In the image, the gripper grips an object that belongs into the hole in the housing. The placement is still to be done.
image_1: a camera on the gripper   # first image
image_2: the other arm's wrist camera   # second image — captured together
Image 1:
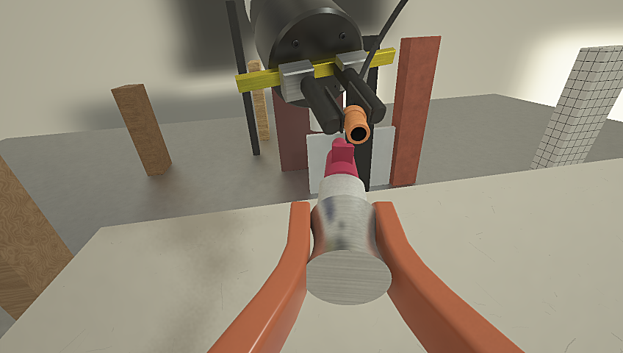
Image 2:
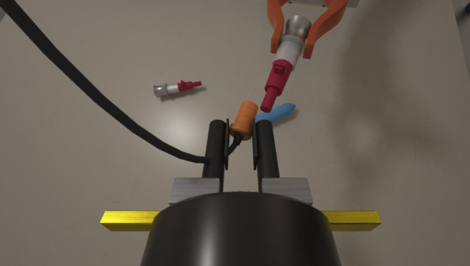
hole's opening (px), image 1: [358, 134]
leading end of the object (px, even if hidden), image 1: [339, 144]
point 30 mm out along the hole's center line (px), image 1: [369, 164]
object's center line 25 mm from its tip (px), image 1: [340, 167]
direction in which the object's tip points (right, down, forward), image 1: [0.08, -0.53, 0.84]
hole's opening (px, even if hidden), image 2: [250, 105]
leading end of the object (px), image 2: [265, 109]
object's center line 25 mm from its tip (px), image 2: [276, 82]
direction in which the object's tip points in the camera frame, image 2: [-0.38, 0.87, -0.32]
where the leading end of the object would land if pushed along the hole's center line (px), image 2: [264, 112]
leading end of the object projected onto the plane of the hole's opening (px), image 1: [338, 142]
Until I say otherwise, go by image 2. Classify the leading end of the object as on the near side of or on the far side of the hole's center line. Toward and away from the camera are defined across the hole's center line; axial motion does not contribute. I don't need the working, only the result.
far side
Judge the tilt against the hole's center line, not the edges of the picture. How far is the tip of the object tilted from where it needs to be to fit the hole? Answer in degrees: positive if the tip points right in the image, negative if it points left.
-4°
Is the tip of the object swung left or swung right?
It's swung left.
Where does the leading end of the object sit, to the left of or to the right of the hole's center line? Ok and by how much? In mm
right, 11 mm
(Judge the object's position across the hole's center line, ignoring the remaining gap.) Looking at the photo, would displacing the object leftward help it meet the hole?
Yes
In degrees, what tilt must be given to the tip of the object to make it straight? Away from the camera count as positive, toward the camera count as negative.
-4°
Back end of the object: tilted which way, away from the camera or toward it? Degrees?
Toward the camera, 4°
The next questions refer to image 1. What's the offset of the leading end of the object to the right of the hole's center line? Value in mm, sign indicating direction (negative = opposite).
-11
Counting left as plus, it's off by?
11 mm
